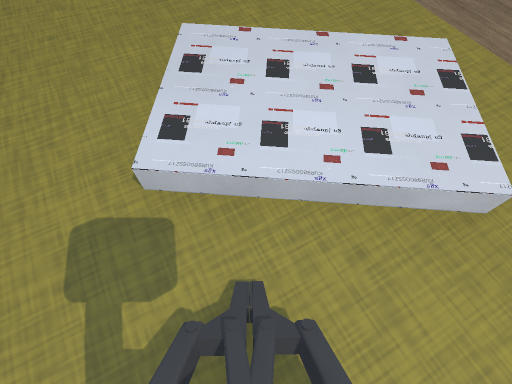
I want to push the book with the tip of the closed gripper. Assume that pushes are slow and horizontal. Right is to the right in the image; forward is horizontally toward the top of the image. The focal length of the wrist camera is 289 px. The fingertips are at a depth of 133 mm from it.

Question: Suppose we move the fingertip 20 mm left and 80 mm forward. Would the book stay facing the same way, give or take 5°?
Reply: No

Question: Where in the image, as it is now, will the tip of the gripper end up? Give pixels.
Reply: (217, 150)

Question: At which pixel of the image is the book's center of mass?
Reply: (313, 105)

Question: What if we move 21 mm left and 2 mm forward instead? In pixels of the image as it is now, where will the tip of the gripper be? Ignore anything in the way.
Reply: (203, 283)

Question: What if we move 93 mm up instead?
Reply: (248, 180)

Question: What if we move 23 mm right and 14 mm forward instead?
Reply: (296, 258)

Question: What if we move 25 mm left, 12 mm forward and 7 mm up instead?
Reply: (195, 257)

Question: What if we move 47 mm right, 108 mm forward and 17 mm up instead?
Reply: (330, 97)
